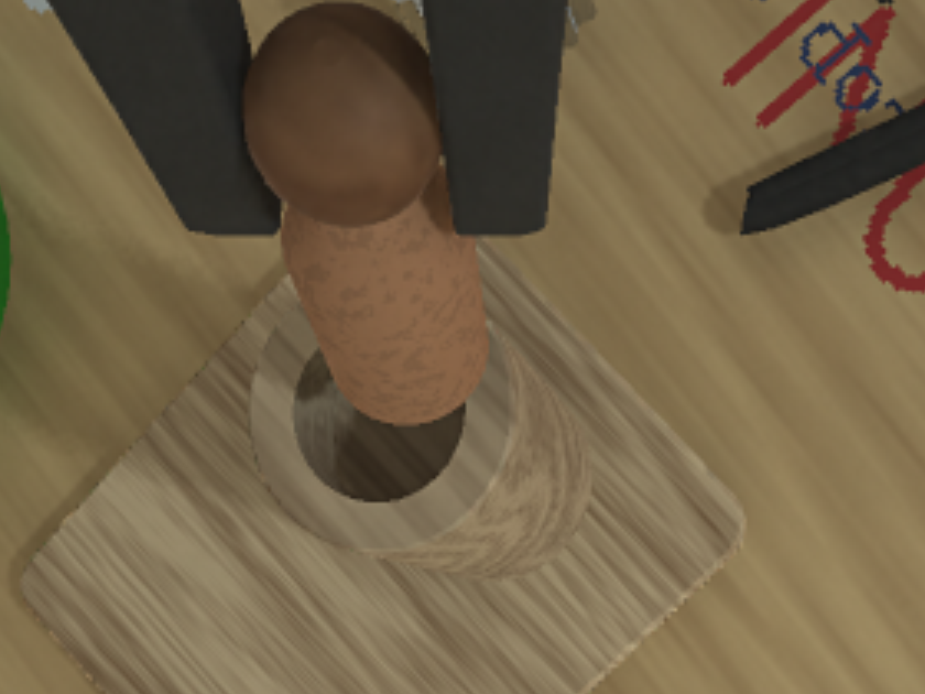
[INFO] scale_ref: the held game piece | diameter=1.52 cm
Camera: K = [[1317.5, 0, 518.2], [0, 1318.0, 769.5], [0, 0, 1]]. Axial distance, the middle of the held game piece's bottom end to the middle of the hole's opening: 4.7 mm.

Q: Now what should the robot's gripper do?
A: Swing the held game piece's tail end 10° left and 12° toward the bottom of the picture, pivoting on its leading end. Shift the held game piece 4.6 mm left and 4.7 mm toward the bottom of the picture. Then guide it straight in.
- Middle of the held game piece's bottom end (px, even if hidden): (408, 349)
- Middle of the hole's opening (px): (377, 411)
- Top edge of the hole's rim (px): (377, 319)
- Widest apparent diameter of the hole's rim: 184 px
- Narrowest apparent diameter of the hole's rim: 170 px
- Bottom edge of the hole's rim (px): (378, 502)
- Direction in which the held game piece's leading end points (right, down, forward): [0.04, 0.12, 0.99]
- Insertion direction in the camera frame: [0.21, -0.08, 0.98]
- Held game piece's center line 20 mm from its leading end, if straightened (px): (336, 292)
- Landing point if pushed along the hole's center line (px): (422, 360)
